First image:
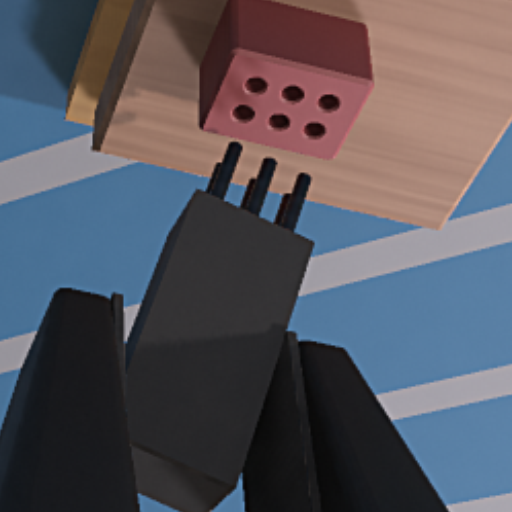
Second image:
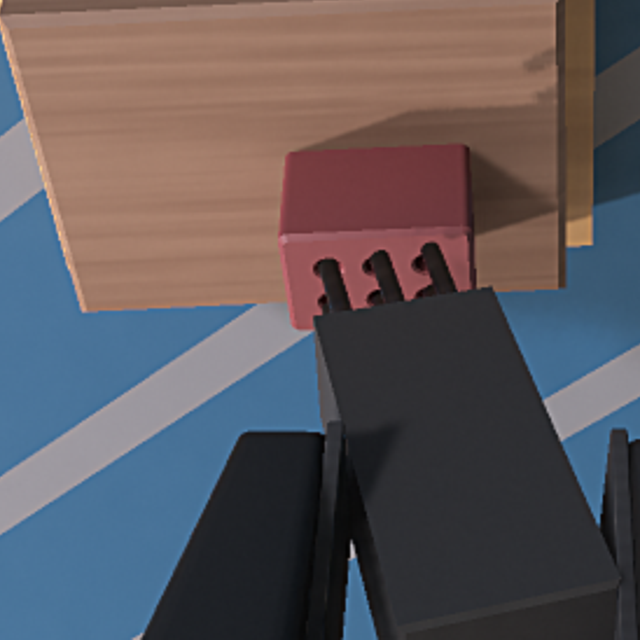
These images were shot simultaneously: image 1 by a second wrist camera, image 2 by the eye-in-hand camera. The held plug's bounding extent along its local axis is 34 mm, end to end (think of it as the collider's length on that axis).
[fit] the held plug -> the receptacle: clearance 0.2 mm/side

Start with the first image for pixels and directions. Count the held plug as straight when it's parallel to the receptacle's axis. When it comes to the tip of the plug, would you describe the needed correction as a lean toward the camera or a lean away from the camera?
Away
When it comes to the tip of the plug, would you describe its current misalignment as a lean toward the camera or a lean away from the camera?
Toward
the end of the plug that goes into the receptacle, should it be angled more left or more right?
left
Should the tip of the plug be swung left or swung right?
It should be swung left.
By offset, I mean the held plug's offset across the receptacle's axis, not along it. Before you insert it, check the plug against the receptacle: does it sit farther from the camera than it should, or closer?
Farther
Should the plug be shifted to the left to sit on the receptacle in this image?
No
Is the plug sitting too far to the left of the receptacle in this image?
Yes
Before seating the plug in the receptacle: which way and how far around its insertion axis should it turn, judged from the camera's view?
counterclockwise 3°
